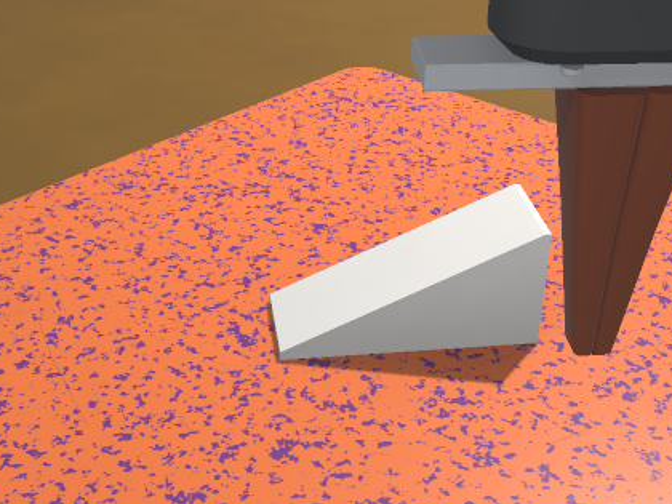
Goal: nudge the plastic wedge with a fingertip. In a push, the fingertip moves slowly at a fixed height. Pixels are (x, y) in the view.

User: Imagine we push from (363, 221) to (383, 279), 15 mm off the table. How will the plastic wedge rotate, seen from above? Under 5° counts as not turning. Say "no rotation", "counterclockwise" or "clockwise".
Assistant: counterclockwise
